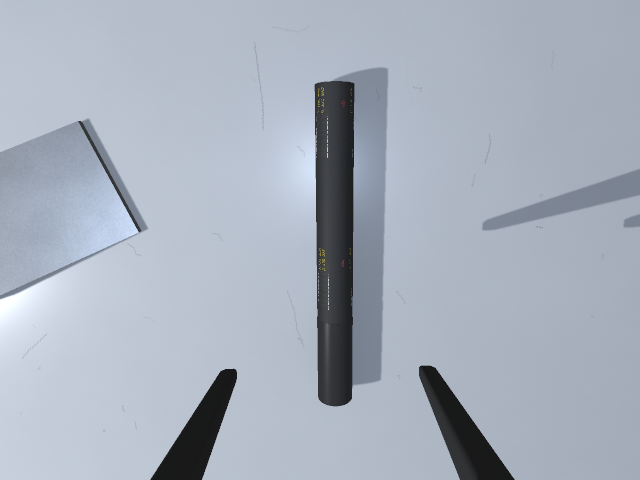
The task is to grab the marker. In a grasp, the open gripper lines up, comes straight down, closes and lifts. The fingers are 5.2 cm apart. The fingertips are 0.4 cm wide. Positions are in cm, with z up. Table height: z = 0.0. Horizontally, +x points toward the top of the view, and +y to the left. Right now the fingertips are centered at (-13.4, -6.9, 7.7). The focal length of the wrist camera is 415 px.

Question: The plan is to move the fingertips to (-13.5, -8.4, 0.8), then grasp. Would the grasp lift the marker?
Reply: Yes.
